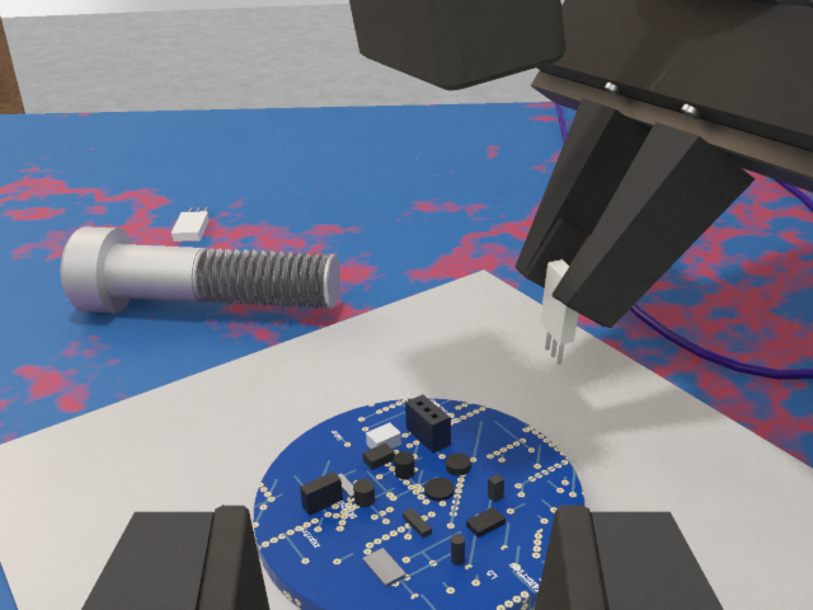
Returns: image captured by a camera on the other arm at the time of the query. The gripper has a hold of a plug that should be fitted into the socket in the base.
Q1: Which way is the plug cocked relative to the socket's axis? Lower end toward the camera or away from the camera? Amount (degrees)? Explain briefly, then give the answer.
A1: If it were straight, the plug would be seen about 57° from end-on
It's seen about 52° from end-on
Its back end leans 57 - 52 = 5° toward the camera, so its lower end points away from the camera
Final answer: 5° away
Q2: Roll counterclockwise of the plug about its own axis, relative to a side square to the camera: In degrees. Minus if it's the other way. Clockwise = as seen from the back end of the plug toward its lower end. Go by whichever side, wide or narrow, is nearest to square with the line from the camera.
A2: 34
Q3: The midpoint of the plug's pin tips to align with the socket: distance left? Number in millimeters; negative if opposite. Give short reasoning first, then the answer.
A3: Lower end at (553, 356), socket at (427, 409)
Gap along the axis ≈ 2.4 mm
Pushed straight in, it lands at (552, 363)
Its miss has a component of 124.6 px right
Scale that way ≈ 3.59 px/mm
Offset = 124.6 / 3.59 = 34.7 mm
Final answer: 34.7
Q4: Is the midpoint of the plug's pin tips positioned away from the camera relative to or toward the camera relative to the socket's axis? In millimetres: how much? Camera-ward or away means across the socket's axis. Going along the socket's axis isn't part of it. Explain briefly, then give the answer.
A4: Lower end at (553, 356), socket at (427, 409)
Gap along the axis ≈ 2.4 mm
Pushed straight in, it lands at (552, 363)
Its miss has a component of 48.4 px away from the camera
Scale that way ≈ 2.06 px/mm
Offset = 48.4 / 2.06 = 23.5 mm
Final answer: 23.5 mm away
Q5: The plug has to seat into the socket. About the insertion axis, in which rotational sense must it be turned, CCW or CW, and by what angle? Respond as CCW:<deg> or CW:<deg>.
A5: CCW:12
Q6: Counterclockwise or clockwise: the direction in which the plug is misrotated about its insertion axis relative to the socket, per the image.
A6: clockwise
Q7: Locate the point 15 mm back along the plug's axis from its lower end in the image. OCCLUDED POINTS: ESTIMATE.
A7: (559, 314)
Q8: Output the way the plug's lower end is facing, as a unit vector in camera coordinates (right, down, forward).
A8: [-0.02, 0.82, 0.58]
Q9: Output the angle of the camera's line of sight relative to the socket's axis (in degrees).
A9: 53
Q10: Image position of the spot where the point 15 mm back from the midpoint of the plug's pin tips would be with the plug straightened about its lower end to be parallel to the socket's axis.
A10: (555, 311)
